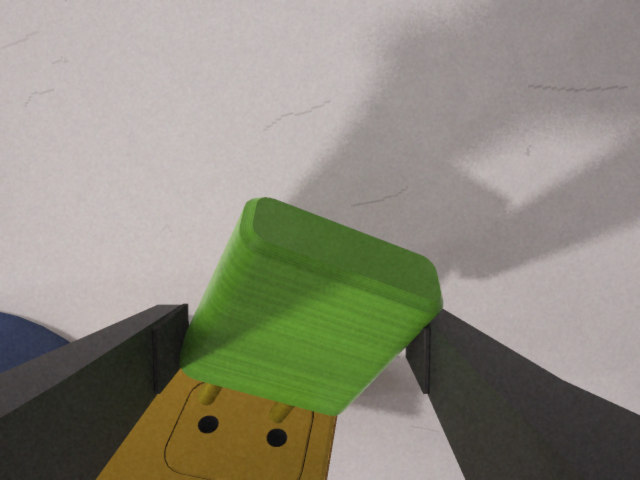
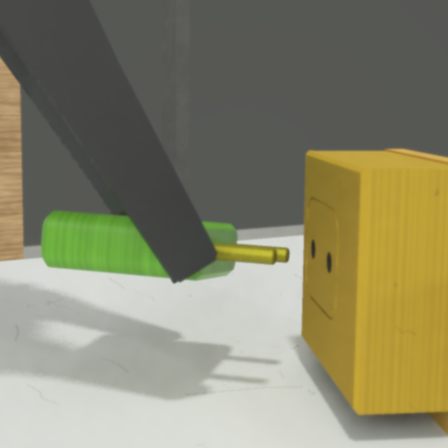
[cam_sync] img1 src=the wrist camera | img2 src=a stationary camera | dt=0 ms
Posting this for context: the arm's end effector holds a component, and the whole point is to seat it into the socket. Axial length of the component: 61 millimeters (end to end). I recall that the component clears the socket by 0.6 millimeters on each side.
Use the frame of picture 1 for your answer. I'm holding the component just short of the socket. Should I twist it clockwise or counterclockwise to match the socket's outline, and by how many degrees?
Clockwise, 9 degrees.

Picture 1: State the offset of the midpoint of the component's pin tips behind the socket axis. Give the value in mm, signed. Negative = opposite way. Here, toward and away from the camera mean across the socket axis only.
0.0

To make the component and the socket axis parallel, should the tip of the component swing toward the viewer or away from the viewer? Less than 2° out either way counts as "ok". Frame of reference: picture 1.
toward

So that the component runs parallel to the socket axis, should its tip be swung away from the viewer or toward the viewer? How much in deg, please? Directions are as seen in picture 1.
toward, 8°
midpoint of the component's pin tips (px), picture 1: (241, 407)
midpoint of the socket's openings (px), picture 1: (242, 430)
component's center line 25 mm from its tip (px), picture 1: (277, 355)
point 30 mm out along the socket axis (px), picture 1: (239, 357)
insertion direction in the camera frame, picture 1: [-0.08, 0.80, 0.60]
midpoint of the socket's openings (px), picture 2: (320, 255)
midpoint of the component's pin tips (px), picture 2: (282, 256)
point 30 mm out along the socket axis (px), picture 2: (210, 256)
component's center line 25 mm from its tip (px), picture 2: (193, 248)
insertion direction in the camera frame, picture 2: [0.99, 0.00, 0.13]
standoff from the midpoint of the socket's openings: 10.5 mm
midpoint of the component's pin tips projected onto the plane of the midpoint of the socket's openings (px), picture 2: (320, 255)
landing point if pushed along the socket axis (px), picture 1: (242, 430)
